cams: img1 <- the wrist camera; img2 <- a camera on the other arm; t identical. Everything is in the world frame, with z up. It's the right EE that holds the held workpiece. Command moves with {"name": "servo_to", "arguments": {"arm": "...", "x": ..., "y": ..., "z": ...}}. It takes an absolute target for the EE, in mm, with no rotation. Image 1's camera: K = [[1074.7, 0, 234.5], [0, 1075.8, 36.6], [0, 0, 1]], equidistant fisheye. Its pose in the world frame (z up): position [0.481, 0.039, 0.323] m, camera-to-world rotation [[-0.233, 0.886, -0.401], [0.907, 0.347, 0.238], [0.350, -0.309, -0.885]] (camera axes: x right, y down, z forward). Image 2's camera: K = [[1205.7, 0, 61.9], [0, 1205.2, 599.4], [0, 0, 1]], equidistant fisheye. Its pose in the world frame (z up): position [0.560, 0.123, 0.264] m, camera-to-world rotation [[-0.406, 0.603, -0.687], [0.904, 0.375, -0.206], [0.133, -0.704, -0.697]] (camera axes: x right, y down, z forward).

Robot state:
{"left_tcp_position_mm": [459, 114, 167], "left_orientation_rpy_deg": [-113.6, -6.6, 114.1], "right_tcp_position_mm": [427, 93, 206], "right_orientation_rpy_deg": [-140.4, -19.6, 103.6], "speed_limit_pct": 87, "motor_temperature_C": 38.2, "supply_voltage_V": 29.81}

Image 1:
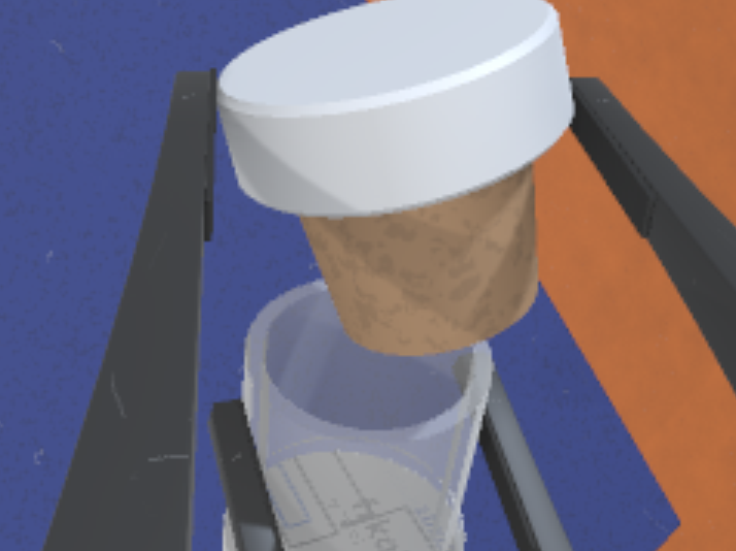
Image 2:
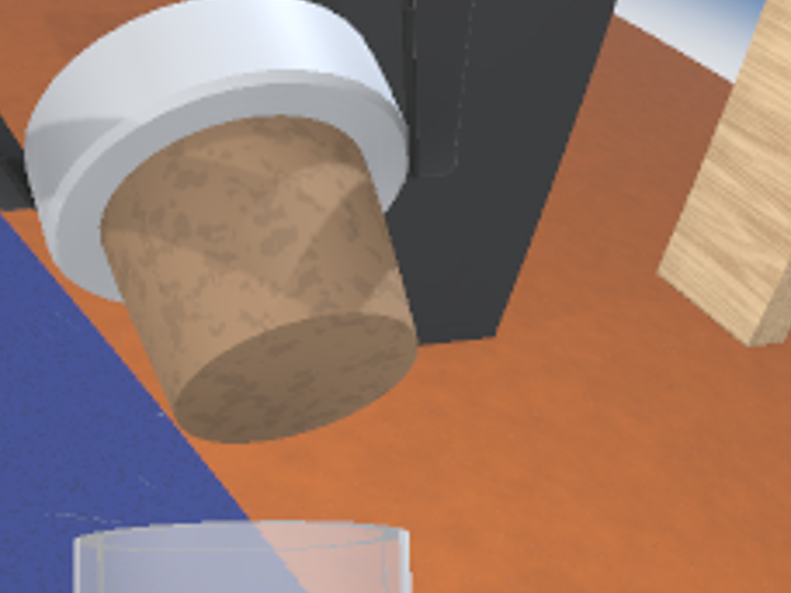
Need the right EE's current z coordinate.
206 mm

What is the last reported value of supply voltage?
29.81 V

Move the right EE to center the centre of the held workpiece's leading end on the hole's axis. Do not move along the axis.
{"name": "servo_to", "arguments": {"arm": "right", "x": 424, "y": 86, "z": 199}}
